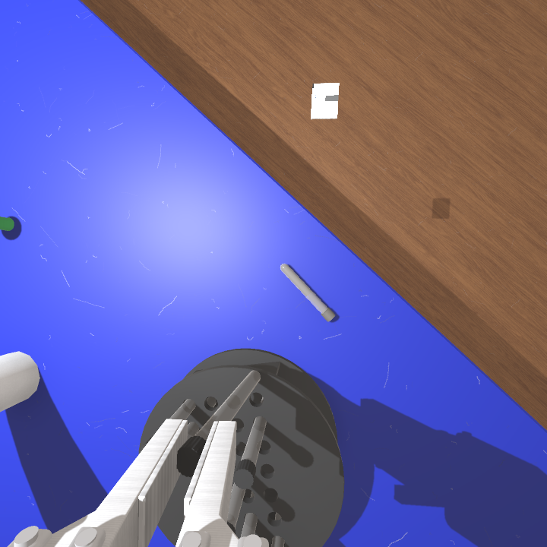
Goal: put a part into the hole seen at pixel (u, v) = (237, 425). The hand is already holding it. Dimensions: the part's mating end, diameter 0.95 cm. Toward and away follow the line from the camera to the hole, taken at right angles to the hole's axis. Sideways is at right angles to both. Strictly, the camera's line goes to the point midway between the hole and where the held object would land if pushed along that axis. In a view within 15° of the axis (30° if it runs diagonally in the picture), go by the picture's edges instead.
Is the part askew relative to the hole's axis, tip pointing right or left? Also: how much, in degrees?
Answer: Right, 6°
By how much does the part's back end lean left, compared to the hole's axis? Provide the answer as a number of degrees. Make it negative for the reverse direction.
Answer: +6
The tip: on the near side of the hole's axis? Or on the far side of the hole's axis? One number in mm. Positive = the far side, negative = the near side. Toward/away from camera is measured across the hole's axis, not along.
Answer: -43.9
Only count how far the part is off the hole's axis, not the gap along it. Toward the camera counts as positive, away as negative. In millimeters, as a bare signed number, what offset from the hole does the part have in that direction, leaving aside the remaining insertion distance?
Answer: 43.9
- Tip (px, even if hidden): [255, 376]
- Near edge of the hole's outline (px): [239, 418]
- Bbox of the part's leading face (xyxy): [249, 370, 260, 381]
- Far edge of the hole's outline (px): [234, 431]
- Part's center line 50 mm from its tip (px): [231, 405]
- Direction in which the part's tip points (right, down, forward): [0.22, 0.04, 0.98]
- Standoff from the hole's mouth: 4.1 mm
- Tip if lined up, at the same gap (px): [235, 428]
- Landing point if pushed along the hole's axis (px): [256, 374]
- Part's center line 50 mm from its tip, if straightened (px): [238, 410]
